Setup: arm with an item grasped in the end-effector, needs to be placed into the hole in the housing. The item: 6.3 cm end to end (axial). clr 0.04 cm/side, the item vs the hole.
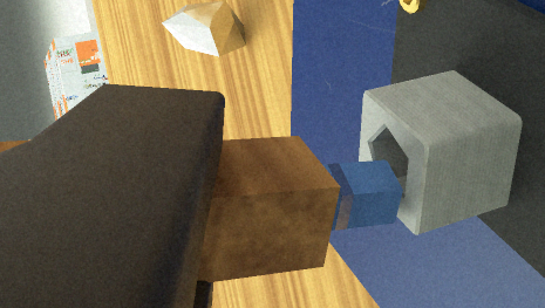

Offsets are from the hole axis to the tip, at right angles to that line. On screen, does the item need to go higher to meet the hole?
Yes
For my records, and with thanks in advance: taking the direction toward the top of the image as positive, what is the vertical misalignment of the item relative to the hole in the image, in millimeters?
-4.0 mm
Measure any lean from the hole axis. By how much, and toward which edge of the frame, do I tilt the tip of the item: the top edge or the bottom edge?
9.3° toward the top edge
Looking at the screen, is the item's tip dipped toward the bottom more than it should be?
Yes
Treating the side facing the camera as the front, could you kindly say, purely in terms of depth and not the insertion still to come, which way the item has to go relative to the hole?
Toward the front
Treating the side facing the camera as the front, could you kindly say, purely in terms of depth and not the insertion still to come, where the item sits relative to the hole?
Behind it
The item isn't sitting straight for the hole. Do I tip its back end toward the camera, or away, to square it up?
Away
